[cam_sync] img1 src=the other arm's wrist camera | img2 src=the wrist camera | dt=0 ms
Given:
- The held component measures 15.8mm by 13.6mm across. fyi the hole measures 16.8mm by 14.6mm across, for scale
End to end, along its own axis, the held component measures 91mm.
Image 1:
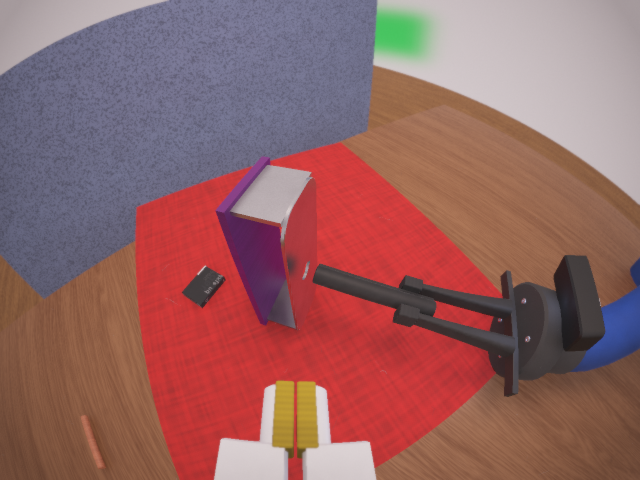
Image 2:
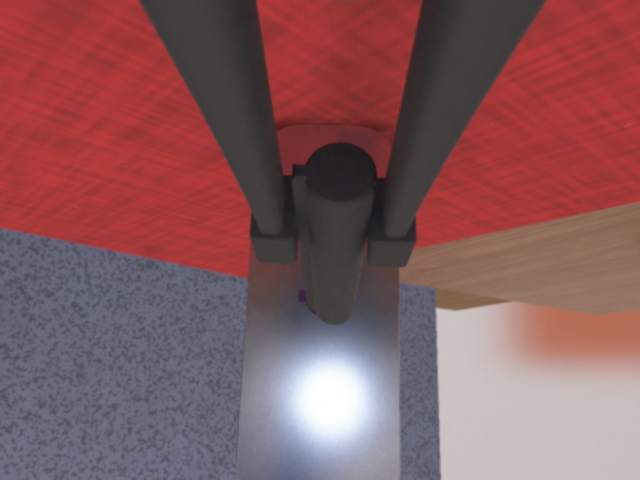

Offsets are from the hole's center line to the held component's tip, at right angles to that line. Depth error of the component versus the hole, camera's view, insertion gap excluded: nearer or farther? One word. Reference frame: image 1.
nearer
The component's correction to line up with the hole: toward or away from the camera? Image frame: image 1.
Away
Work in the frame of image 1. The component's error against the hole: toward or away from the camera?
Toward
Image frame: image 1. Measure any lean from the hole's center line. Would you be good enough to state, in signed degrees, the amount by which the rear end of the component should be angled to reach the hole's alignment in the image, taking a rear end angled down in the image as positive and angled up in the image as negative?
-4°
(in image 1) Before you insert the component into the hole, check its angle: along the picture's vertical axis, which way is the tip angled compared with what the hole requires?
Up
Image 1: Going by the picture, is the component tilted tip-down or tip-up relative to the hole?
tip-up
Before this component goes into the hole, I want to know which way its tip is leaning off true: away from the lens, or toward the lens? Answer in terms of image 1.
Toward the lens
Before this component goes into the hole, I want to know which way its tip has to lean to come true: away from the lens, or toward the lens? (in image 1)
Away from the lens
